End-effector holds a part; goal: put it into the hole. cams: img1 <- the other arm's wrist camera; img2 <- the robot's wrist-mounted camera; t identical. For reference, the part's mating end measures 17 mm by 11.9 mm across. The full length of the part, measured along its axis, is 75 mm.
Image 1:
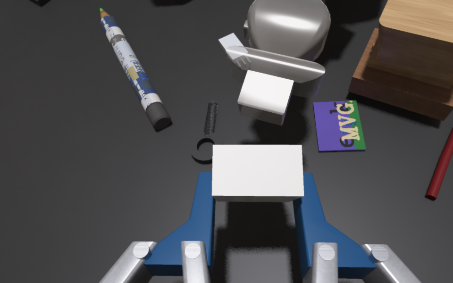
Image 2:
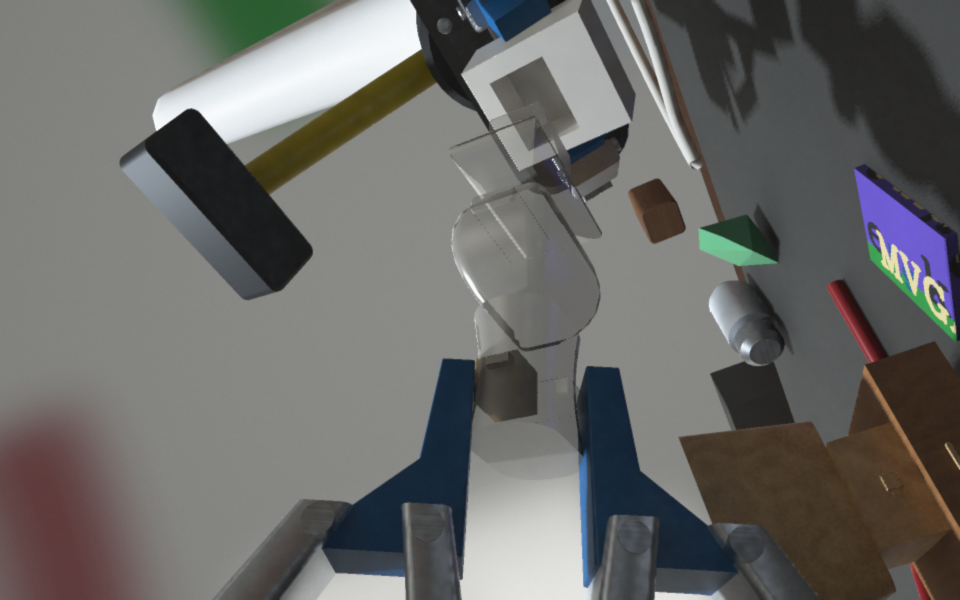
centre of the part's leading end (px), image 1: (260, 115)
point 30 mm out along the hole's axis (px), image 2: (511, 165)
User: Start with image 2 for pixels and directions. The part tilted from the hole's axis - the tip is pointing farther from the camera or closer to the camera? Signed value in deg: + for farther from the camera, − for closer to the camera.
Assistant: -11
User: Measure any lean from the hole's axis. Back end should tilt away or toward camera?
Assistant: toward
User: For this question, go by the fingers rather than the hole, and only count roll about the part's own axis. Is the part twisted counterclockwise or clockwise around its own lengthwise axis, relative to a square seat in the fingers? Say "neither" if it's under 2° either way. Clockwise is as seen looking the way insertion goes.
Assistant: counterclockwise
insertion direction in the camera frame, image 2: [0.22, -0.62, 0.75]
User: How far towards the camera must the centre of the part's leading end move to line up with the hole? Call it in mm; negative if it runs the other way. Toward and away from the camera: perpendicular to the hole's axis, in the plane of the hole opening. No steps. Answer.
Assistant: 1
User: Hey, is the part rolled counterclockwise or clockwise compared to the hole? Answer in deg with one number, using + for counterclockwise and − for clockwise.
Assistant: -6
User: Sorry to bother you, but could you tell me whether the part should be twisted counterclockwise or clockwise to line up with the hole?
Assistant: Counterclockwise
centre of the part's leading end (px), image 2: (530, 136)
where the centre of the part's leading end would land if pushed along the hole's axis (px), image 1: (260, 152)
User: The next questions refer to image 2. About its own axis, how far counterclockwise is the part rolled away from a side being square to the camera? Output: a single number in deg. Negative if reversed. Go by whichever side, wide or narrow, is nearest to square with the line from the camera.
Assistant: 25
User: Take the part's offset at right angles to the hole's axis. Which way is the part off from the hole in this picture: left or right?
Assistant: right
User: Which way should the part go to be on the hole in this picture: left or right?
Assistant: left
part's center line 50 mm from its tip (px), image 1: (295, 2)
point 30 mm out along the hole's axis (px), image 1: (255, 74)
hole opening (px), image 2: (535, 106)
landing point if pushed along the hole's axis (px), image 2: (540, 110)
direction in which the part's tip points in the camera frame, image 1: [-0.31, 0.92, -0.22]
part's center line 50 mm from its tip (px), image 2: (528, 321)
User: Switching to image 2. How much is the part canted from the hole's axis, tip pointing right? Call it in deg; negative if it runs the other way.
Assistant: -13
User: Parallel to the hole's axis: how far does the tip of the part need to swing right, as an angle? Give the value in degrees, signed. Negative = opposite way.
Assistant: 13
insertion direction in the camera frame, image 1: [-0.01, 0.97, -0.24]
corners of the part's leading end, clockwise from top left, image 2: (491, 119), (539, 101), (568, 153), (523, 169)
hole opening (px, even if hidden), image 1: (256, 152)
